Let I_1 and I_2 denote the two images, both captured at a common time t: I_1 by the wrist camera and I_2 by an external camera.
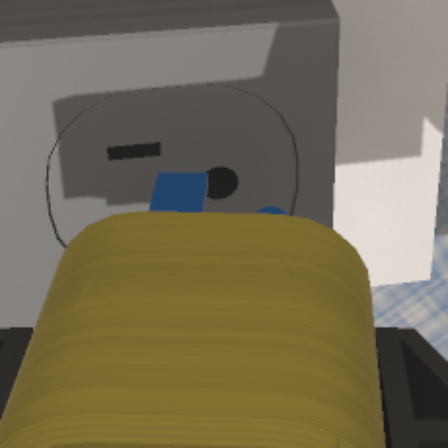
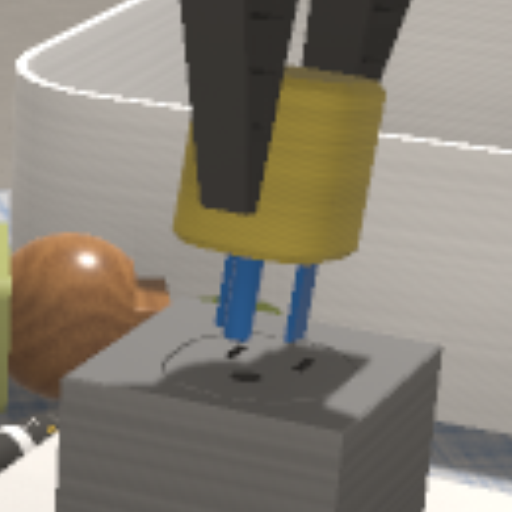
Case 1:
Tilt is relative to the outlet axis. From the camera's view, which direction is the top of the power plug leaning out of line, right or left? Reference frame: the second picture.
Right

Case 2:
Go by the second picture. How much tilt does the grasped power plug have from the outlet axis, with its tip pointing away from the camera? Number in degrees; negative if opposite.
-10

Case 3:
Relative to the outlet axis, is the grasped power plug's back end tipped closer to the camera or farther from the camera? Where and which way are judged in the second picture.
Farther

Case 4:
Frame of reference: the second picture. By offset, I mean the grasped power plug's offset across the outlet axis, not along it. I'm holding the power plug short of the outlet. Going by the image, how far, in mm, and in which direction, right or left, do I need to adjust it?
2.1 mm, right

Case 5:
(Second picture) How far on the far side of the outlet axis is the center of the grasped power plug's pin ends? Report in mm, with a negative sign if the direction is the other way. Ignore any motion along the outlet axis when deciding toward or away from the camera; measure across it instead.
-5.5

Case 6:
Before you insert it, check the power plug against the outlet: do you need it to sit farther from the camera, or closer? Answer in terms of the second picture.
Farther
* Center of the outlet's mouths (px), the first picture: (175, 187)
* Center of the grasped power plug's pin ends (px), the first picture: (225, 218)
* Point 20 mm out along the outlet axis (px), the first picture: (187, 293)
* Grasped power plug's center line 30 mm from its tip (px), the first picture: (201, 408)
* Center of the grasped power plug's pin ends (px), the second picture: (248, 336)
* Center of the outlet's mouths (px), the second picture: (258, 366)
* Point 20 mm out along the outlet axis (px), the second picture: (267, 255)
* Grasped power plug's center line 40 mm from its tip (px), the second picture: (290, 98)
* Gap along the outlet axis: 7.3 mm
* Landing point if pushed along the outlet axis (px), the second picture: (245, 376)
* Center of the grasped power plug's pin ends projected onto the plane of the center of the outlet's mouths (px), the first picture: (219, 183)

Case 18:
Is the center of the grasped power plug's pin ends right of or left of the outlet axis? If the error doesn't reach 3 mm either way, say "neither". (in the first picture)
Right

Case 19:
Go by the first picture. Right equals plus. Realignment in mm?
-5.9 mm

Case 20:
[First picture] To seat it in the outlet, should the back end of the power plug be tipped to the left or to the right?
right
